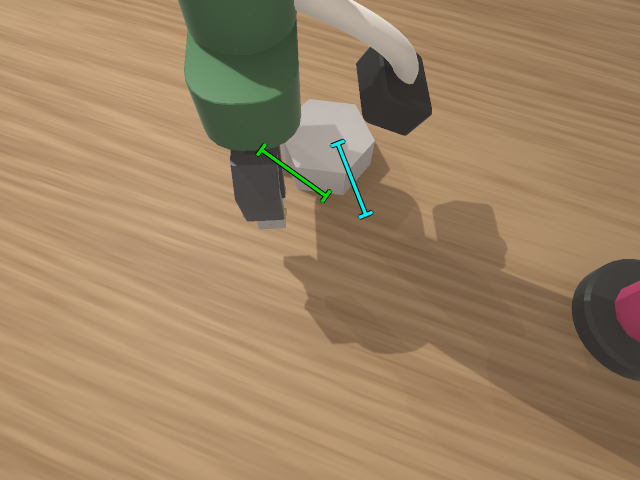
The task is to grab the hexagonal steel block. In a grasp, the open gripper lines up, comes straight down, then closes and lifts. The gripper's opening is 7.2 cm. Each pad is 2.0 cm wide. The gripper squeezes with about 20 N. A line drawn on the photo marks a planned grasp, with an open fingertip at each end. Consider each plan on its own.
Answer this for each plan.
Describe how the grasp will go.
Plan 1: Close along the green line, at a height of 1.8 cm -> It slips out as the fingers close.
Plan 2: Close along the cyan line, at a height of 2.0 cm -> A finger hits the hexagonal steel block on the way in.
